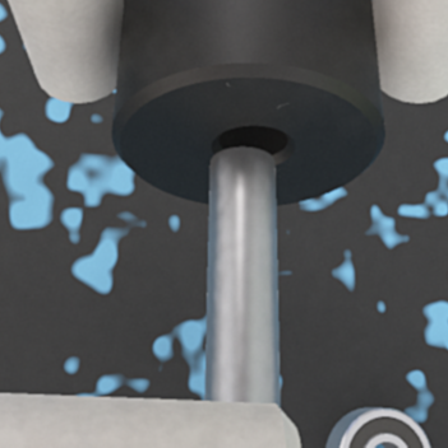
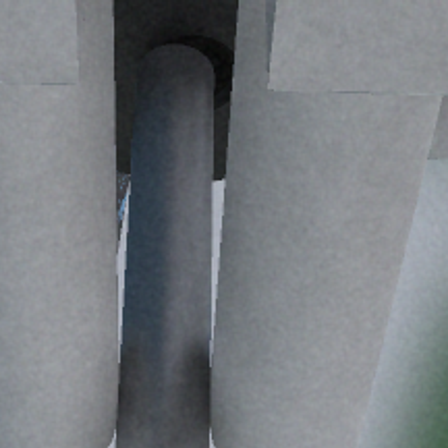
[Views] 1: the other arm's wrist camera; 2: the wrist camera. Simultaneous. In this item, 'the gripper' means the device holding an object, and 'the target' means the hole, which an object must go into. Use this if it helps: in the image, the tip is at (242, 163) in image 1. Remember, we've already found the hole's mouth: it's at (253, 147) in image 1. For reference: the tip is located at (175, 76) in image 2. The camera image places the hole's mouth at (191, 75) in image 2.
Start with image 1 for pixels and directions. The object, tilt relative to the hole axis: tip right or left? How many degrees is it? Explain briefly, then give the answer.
Tip at (242, 163)
20 mm back along its center line: (242, 339)
If it were straight, that would be at (242, 339)
The difference has a component of 0.0 px right
At about 10.12 px/mm, that's 0.0 / 10.12 = 0.0 mm
Its tail end leans asin(0.0 / 20) = 0° that way
Final answer: 0°
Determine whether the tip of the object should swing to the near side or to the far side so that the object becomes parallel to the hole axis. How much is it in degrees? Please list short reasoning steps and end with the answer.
If it were straight, the object would be seen about 61° from end-on
It's seen about 61° from end-on
Its tail end leans 61 - 61 = 0°
Final answer: 0°
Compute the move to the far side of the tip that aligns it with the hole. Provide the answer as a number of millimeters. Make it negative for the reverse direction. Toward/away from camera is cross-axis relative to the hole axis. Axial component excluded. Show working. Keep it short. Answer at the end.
Image 1: tip at (242, 163), hole at (253, 147)
Image 2: tip at (175, 76), hole at (191, 75)
Let g be the gap along the axis, d the offset away from image 1's camera, and s the offset to the right in image 1
s ≈ -1.2 mm
In image 1 it looks 1.8 mm out along the axis: 0.86 g + 0.51 d = 1.8
In image 2 it looks -1.5 mm across the axis (right is positive): -0.99 d + 0.14 s = -1.5
Solving: g = 1.3 mm, d = 1.3 mm
Final answer: -1.3
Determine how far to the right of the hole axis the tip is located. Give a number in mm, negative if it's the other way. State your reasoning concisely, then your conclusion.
Tip at (242, 163), hole at (253, 147)
Gap along the axis ≈ 1.2 mm
Pushed straight in, it lands at (242, 153)
Its miss has a component of 10.7 px left
Scale that way ≈ 8.99 px/mm
Offset = 10.7 / 8.99 = 1.2 mm
Final answer: -1.2
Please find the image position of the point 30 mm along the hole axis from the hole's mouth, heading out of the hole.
(254, 428)
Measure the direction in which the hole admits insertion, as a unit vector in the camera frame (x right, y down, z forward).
[0.00, -0.85, 0.53]
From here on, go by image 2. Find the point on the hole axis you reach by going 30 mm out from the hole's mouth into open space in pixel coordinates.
(186, 327)
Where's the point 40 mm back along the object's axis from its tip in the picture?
(162, 432)
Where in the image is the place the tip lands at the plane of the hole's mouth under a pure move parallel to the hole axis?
(175, 67)
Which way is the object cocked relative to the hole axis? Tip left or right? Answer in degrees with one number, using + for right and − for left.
0
